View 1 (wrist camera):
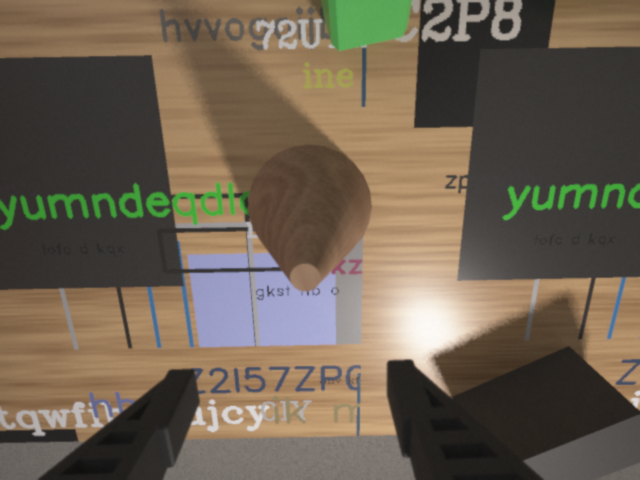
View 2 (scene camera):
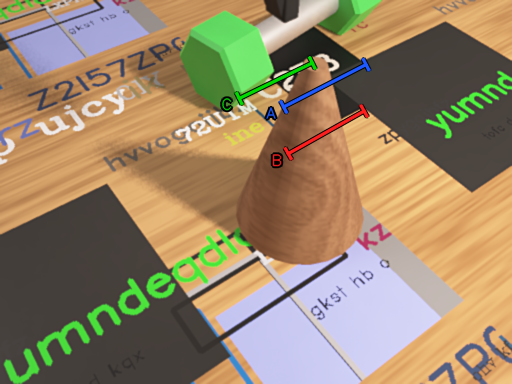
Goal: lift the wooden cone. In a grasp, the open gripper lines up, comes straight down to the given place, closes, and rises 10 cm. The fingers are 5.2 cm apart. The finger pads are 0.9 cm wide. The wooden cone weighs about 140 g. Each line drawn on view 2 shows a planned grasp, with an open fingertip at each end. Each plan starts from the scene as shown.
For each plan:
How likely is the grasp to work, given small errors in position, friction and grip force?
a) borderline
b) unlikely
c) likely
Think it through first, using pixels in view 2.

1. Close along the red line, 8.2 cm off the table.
Open fingertips: [288, 153] and [364, 111]
Way in: clear.
The fingers overlap it by 1.7 cm from their tips.
They meet a corner or a slope.
That's too steep for friction to hold.
Answer: b

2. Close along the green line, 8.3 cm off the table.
Open fingertips: [239, 98] and [312, 62]
Way in: clear.
Between the pads: nothing. They close 1.2 cm to the side of it.
Answer: b
